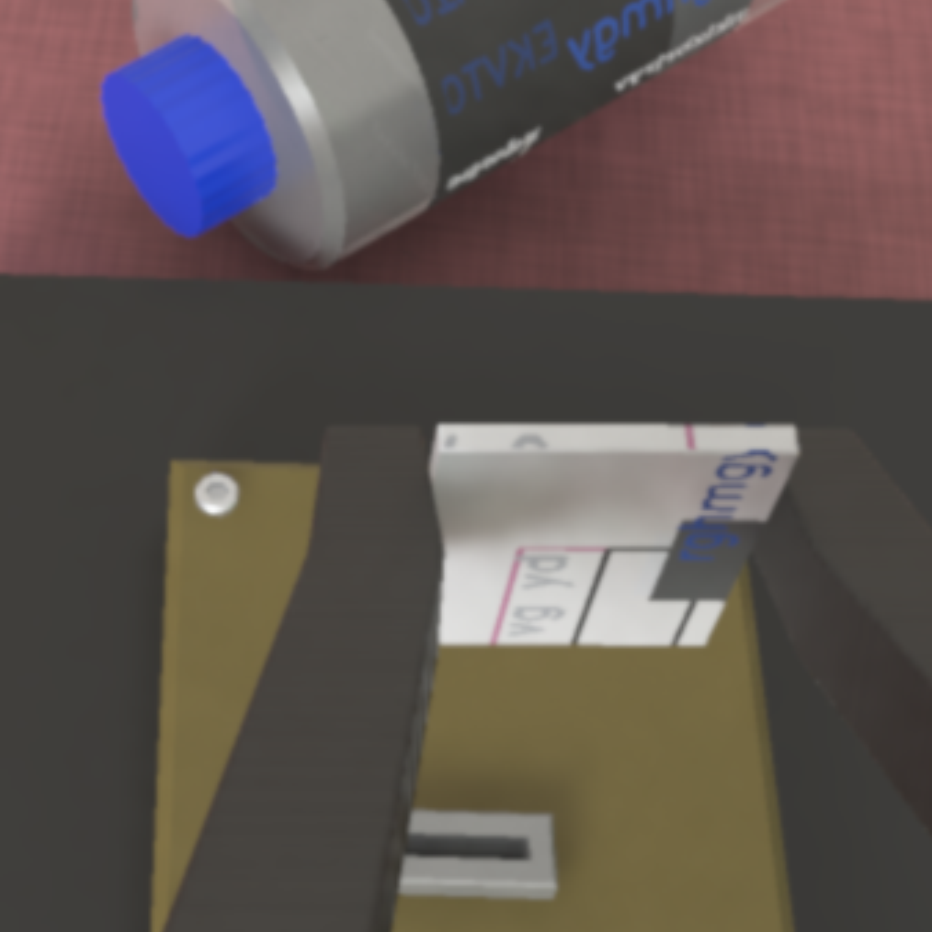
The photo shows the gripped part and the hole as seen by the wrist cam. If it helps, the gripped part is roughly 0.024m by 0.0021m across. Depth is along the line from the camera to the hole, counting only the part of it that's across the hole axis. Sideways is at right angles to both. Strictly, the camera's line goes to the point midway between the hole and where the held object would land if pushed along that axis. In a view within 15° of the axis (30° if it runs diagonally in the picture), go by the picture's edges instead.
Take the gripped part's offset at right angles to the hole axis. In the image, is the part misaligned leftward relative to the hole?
No

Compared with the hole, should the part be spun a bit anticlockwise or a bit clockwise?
clockwise

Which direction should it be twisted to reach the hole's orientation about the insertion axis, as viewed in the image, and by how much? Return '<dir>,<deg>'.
clockwise,2
